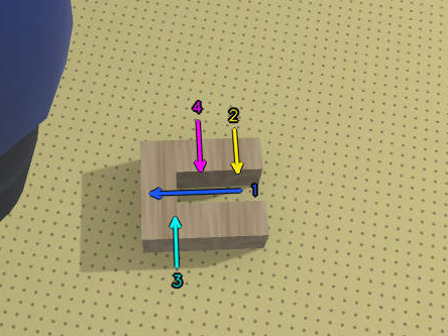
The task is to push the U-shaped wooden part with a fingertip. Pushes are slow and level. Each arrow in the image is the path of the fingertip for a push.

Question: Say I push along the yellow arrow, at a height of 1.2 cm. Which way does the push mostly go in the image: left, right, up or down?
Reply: down

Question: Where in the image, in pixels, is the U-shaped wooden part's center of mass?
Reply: (197, 194)

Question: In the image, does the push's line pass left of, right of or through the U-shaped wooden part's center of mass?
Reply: Right of it

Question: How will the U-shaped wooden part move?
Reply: It slides, and turns clockwise by about 20° (seen from above).
